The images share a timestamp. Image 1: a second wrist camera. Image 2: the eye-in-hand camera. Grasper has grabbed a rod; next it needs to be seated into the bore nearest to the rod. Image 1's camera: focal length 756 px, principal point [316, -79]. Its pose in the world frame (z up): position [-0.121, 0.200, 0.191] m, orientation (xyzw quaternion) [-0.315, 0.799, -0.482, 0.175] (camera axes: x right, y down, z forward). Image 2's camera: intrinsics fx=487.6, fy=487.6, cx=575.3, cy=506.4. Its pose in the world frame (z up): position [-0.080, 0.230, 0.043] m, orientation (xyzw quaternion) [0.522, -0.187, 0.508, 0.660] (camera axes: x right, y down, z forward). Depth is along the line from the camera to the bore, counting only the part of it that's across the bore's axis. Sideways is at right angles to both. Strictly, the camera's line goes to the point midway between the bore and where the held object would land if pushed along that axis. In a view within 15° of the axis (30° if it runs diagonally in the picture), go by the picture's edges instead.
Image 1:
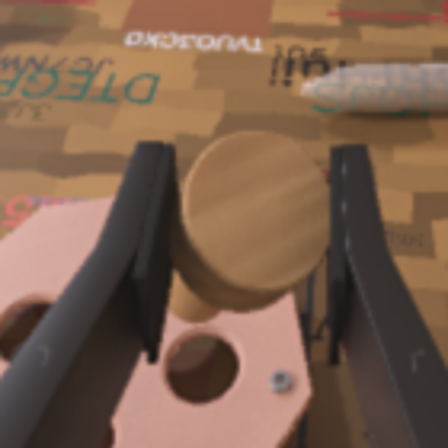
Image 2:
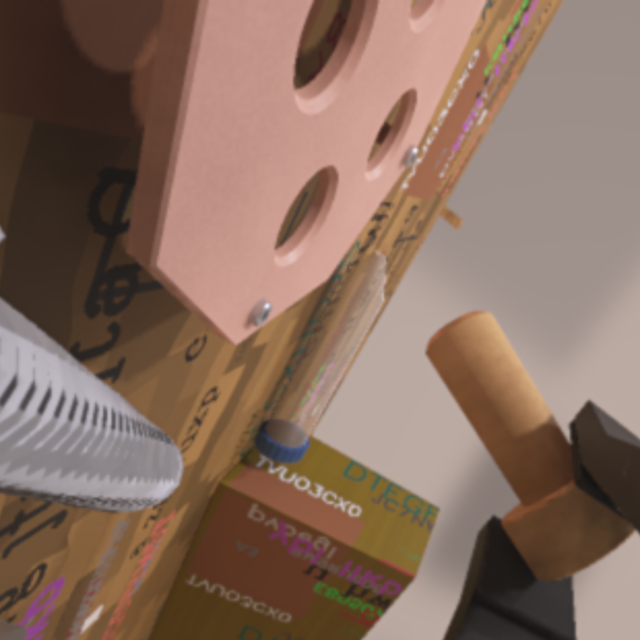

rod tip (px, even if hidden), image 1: [196, 286]
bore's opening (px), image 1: [203, 364]
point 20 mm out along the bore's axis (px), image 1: [199, 310]
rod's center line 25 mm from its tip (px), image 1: [224, 252]
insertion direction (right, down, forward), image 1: [-0.02, 0.88, 0.47]
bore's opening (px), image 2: [307, 218]
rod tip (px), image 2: [455, 329]
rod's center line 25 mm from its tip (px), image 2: [524, 439]
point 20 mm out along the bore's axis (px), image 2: [411, 294]
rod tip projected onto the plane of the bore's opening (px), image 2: [304, 218]
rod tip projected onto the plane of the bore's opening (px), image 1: [202, 369]
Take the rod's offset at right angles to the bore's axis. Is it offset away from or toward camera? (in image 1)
Toward
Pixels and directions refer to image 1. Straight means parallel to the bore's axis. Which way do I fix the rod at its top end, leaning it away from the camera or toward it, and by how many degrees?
Away from the camera, 24°
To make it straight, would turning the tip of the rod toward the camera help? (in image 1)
Yes
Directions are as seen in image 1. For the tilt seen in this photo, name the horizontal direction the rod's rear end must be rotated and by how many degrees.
Left, 13°
